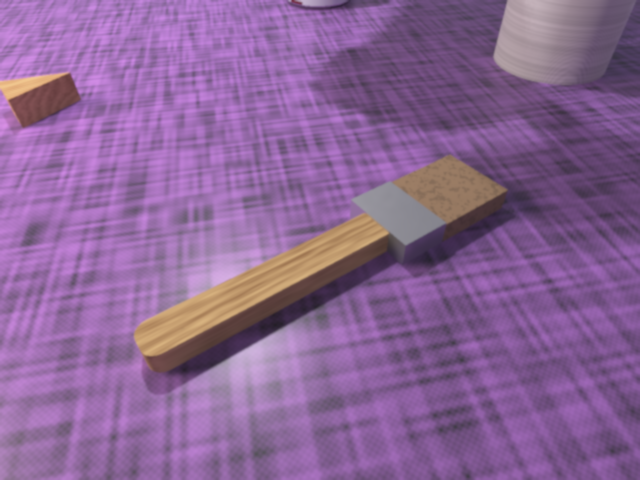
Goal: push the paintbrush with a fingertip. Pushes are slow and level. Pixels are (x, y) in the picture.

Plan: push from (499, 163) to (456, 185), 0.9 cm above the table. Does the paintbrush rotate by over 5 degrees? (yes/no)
no
